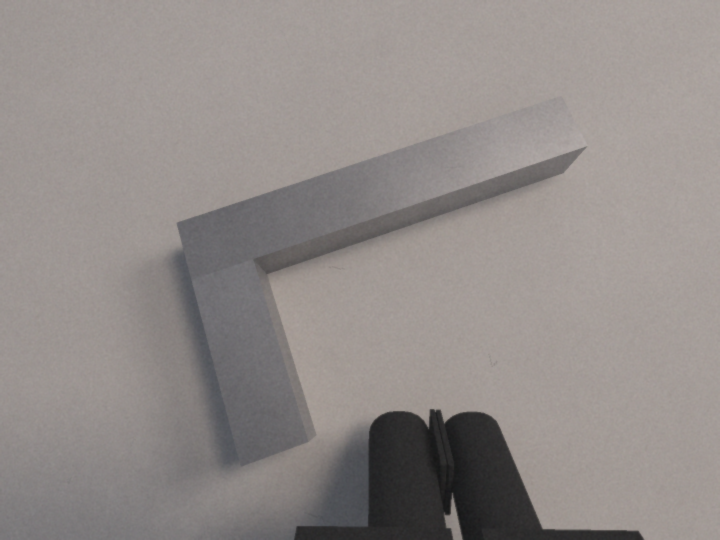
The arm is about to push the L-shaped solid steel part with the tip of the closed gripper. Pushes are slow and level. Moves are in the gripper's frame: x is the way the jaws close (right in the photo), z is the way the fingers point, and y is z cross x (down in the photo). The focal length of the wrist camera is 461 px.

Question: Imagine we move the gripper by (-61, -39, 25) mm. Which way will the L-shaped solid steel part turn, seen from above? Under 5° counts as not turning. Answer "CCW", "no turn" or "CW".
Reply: CW

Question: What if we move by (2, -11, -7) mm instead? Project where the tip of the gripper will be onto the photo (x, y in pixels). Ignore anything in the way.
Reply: (452, 411)

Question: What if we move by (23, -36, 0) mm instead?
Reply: (551, 284)
